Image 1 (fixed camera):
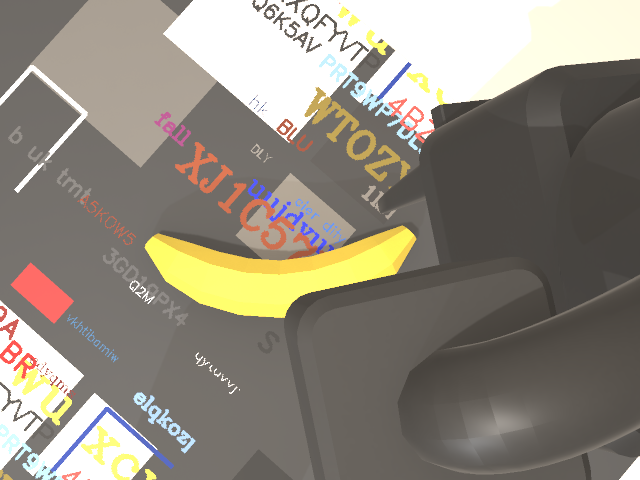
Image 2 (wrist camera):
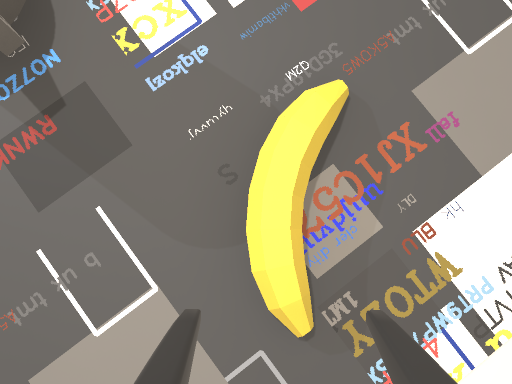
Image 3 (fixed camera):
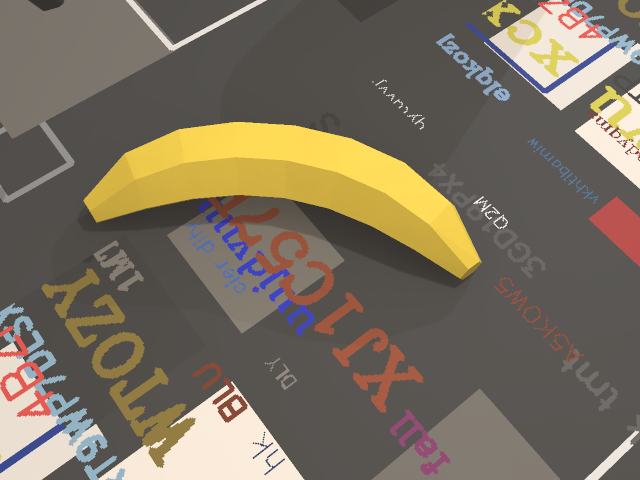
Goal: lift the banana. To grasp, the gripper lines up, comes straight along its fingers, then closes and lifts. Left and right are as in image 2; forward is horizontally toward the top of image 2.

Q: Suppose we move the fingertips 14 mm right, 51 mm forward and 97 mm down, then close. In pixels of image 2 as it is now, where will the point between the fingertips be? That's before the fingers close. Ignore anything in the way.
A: [295, 189]

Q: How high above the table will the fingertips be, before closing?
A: 13 mm

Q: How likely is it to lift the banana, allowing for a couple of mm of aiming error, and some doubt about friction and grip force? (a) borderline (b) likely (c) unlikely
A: a
